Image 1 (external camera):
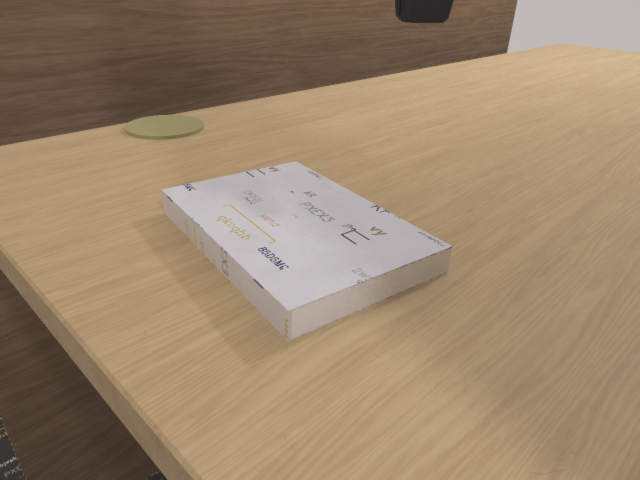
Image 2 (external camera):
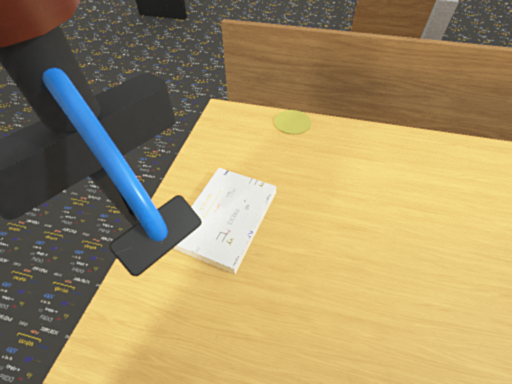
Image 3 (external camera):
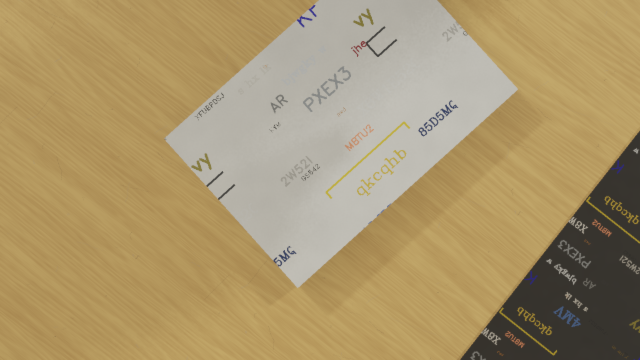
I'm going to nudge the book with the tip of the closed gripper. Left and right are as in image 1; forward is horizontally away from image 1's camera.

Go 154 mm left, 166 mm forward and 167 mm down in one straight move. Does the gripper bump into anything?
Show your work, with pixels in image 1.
Path of the gripper's tip: (420, 21) to (158, 226)
Height above the table: 157 mm to -9 mm
After 232 mm, a finger hits the book at (190, 209).
Answer: Yes
